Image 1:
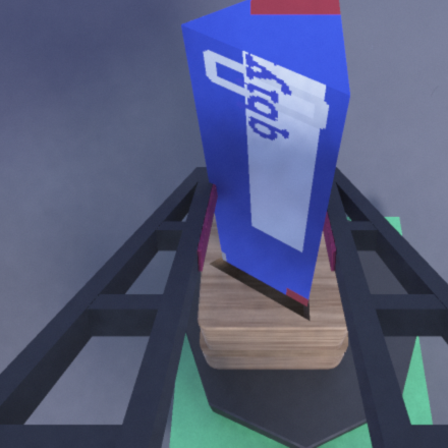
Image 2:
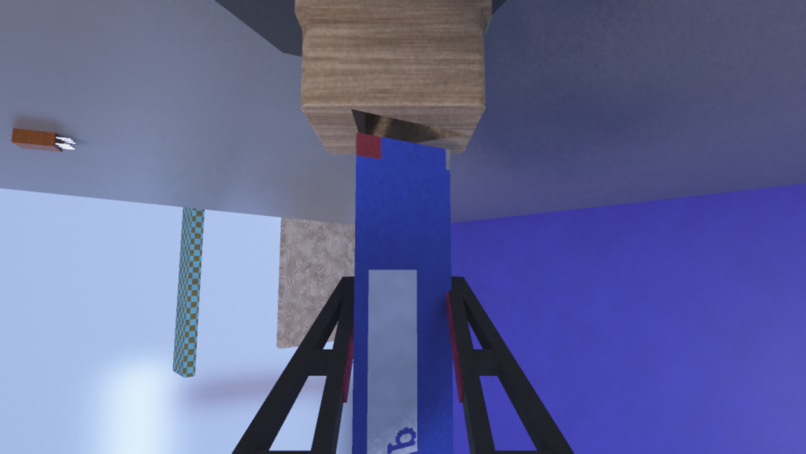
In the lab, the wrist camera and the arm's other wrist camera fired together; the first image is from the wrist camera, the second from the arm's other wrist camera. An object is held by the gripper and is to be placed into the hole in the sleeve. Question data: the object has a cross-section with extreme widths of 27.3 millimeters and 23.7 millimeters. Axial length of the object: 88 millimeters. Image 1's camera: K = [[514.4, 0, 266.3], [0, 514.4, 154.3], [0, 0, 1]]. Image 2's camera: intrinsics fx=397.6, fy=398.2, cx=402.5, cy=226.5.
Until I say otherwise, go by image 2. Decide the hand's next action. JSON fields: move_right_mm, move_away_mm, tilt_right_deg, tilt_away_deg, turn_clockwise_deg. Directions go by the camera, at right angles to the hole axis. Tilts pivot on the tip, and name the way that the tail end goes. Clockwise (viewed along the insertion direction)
{"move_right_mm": 0.9, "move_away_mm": 0.5, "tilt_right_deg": 0, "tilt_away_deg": 0, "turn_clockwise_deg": 0}
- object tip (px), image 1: [277, 259]
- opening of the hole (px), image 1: [274, 263]
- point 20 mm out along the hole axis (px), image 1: [275, 234]
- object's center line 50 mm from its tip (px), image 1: [281, 164]
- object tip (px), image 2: [391, 149]
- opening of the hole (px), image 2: [394, 134]
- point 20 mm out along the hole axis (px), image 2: [394, 206]
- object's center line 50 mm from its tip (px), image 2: [390, 339]
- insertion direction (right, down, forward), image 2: [0.00, -0.99, 0.11]
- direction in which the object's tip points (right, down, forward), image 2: [0.00, -0.99, 0.11]
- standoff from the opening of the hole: 5 mm
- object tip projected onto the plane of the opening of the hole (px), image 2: [391, 133]
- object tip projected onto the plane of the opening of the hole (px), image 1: [277, 265]
